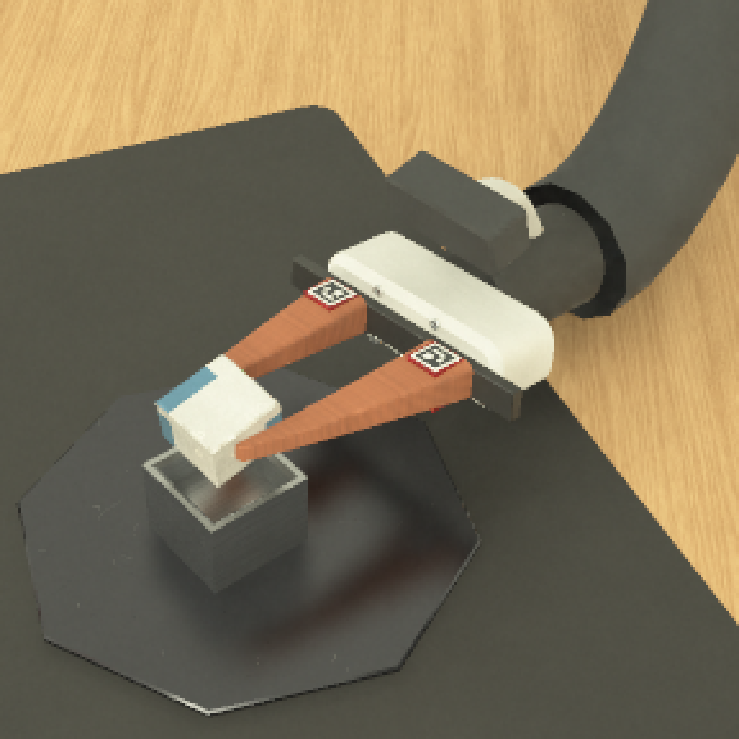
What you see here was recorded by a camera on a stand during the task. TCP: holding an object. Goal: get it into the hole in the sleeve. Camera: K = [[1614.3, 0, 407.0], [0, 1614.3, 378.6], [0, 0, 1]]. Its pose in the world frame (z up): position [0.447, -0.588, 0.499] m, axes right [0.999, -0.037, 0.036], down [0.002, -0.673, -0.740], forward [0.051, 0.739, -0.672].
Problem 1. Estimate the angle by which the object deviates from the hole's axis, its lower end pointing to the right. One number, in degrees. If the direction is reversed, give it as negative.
3.7

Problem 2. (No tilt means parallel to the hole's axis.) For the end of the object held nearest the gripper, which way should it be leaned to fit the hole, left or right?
right

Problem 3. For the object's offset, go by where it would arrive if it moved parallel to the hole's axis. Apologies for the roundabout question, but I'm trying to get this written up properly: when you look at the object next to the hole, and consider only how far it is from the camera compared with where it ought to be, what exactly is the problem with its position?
It's too far from the camera

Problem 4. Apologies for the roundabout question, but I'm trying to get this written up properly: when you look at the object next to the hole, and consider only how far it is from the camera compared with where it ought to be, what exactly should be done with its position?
Move it closer to the camera

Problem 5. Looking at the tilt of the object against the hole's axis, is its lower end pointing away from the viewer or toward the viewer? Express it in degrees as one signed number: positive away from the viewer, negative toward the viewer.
10.9

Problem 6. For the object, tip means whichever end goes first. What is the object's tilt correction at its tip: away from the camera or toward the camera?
The tip needs 10.9° toward the camera.

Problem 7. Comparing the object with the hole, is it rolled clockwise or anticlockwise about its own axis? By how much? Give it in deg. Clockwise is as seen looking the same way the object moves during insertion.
anticlockwise, 3.6°

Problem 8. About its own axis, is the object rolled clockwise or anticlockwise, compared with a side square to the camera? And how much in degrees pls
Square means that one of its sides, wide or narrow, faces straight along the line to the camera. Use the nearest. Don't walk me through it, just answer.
anticlockwise, 32.1°

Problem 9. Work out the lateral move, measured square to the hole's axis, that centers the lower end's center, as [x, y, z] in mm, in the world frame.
[0.1, -4.8, 0.0]

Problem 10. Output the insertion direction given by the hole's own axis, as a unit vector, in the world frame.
[0.00, 0.00, -1.00]

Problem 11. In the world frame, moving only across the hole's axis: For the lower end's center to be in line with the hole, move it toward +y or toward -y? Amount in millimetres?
-y, 5 mm

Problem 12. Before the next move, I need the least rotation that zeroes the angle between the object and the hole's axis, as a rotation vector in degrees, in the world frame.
[-11, 3, 0]

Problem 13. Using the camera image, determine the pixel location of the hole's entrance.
[224, 471]

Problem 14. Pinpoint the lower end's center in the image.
[223, 437]

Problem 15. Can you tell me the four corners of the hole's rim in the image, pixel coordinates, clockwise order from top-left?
[158, 465], [235, 424], [291, 476], [213, 520]

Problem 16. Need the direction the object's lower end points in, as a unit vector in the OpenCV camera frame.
[0.01, 0.59, 0.80]

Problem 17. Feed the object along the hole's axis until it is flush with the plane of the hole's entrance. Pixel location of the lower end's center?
[225, 462]

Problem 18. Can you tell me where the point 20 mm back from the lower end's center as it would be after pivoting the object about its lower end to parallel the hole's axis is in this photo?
[221, 400]
